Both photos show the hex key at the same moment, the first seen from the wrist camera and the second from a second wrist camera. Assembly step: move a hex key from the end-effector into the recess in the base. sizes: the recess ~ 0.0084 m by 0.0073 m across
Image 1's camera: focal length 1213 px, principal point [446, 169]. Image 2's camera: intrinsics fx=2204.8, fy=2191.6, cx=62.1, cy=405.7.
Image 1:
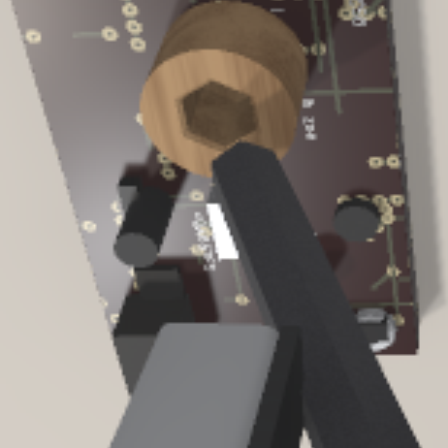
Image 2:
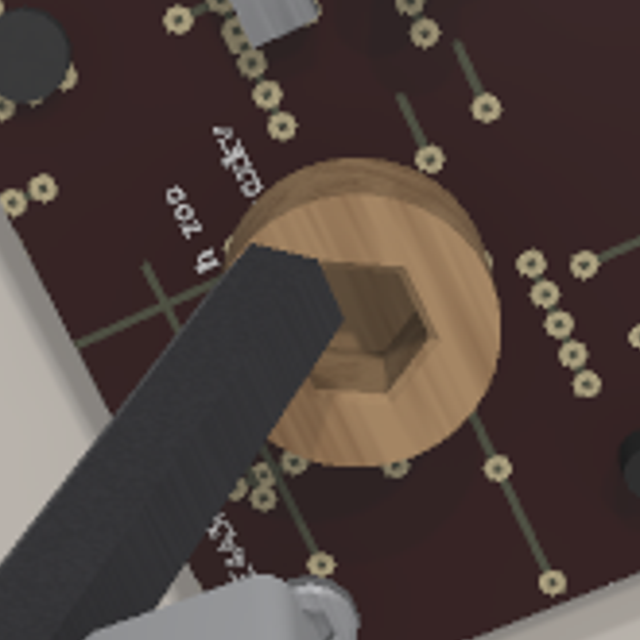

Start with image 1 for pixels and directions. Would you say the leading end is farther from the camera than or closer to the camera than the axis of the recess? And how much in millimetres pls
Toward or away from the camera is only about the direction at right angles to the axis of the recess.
3 mm farther

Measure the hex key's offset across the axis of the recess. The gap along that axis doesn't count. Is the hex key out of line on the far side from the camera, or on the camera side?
On the far side from the camera, 3 mm.

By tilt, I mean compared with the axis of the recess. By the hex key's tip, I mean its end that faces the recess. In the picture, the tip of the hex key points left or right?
left

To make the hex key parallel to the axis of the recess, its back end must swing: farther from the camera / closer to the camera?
farther
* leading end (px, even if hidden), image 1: [243, 169]
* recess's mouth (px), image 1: [218, 116]
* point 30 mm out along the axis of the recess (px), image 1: [156, 316]
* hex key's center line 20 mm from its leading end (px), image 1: [289, 275]
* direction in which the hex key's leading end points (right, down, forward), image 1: [-0.35, -0.48, 0.81]
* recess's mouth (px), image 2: [355, 333]
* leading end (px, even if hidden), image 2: [281, 298]
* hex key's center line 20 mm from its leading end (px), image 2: [145, 489]
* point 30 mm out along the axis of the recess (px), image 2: [360, 522]
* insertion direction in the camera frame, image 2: [0.12, -0.31, 0.94]
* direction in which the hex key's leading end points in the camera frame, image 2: [0.40, -0.50, 0.77]
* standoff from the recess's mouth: 3 mm
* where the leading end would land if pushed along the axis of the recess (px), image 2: [282, 283]
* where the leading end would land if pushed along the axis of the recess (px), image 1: [248, 150]

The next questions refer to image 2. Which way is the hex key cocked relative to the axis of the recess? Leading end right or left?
right

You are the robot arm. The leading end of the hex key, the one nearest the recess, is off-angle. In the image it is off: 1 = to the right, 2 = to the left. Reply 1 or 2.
1

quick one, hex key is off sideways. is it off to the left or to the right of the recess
to the left

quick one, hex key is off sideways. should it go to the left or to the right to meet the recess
to the right
